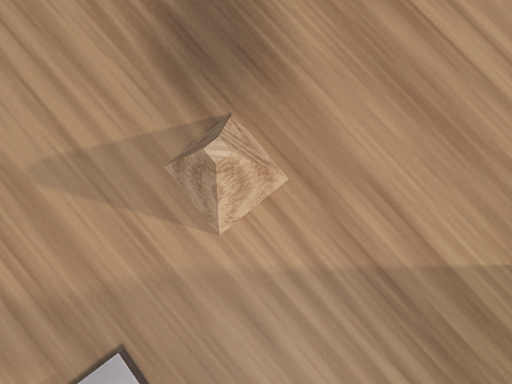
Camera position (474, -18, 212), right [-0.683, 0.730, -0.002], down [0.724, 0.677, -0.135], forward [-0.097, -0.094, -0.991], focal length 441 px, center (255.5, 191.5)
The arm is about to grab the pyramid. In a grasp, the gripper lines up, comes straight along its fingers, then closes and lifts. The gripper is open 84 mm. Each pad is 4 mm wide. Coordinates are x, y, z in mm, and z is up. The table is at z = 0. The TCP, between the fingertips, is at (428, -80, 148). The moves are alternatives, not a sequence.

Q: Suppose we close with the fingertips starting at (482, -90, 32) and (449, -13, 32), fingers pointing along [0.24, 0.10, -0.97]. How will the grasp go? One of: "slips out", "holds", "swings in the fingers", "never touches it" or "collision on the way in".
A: slips out

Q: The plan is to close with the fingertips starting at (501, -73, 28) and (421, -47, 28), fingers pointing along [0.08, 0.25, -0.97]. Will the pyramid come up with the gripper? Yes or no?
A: Yes

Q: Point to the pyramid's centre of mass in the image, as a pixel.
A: (224, 167)
